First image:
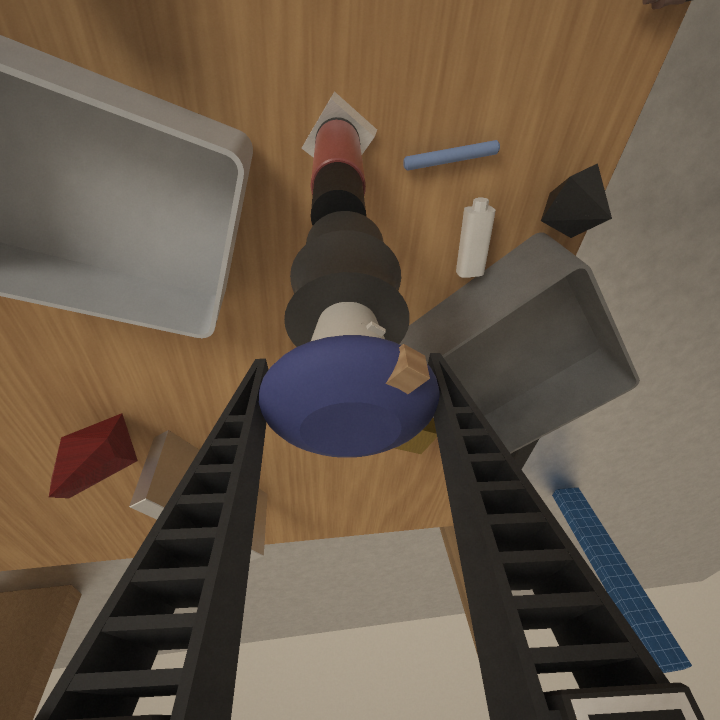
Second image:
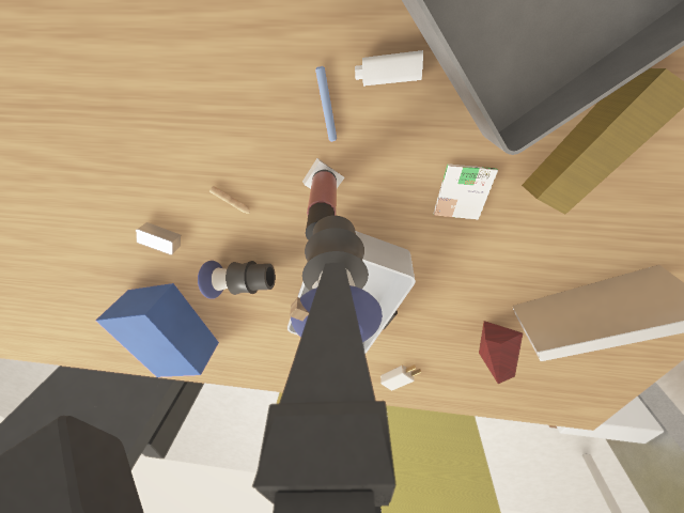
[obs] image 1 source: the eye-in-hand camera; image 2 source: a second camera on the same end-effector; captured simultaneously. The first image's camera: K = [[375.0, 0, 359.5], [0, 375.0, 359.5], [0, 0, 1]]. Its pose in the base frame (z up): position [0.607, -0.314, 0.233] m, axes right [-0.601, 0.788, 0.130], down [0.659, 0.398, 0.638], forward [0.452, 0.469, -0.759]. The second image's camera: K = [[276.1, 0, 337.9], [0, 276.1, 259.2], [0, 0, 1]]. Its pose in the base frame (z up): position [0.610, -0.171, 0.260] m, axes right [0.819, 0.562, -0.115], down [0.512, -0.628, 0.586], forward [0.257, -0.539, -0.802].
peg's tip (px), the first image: [338, 218]
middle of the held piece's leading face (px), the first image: [345, 247]
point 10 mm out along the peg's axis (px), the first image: [338, 230]
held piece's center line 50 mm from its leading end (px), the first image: [347, 337]
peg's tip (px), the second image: [319, 234]
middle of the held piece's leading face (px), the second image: [334, 233]
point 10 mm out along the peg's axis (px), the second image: [319, 242]
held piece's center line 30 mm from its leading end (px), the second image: [334, 261]
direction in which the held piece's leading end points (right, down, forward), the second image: [-0.03, -0.65, 0.76]
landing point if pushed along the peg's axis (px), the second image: [334, 230]
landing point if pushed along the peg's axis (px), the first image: [344, 243]
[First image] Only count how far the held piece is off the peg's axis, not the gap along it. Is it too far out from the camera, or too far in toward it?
Too far out from the camera, 11 mm.
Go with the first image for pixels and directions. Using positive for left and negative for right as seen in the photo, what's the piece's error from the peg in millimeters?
-2 mm
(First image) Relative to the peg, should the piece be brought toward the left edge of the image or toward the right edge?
It should be brought toward the left edge.
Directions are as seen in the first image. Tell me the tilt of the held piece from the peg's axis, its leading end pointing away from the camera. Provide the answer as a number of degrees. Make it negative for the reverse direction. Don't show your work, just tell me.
-1.7
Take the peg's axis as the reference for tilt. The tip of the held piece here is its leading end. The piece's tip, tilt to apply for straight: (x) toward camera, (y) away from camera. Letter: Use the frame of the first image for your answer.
y
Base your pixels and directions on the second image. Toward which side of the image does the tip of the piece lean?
Left
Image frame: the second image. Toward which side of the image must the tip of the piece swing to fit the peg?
Right
